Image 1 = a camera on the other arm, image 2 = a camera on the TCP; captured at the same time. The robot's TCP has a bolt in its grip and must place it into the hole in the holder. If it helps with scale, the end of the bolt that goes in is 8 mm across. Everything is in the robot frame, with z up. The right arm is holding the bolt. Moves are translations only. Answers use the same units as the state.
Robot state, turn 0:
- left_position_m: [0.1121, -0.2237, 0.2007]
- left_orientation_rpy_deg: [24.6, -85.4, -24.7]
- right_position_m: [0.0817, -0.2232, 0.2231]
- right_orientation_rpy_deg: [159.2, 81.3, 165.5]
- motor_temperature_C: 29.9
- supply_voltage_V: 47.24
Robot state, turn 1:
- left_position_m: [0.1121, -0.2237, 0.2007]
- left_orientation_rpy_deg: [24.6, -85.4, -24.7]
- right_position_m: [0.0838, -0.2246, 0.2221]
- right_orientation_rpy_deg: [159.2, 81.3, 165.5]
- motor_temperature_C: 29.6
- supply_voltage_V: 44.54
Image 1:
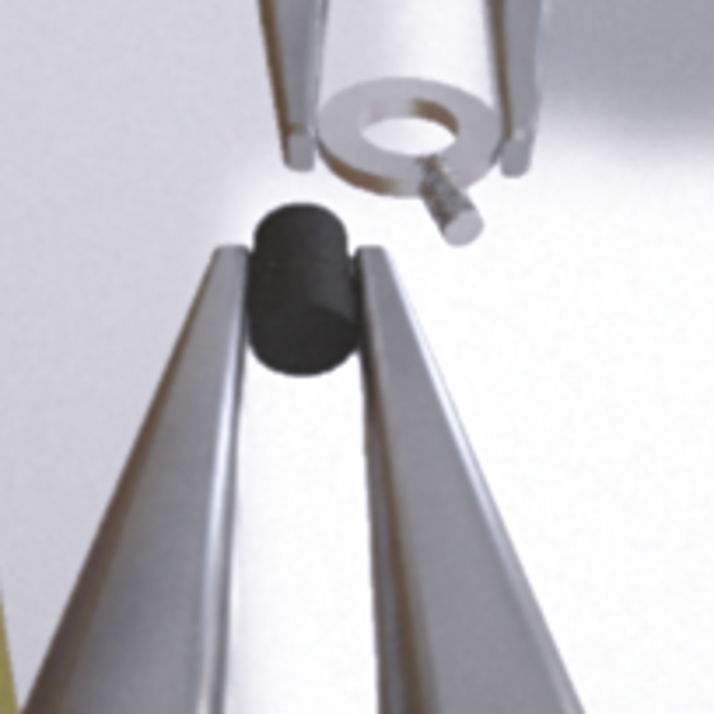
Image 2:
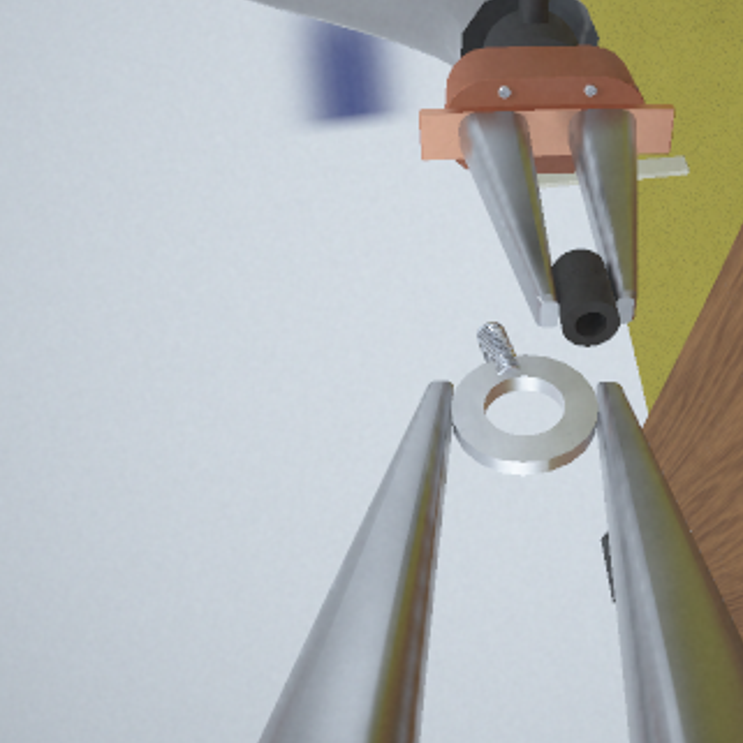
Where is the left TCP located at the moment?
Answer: [0.1121, -0.2237, 0.2007]
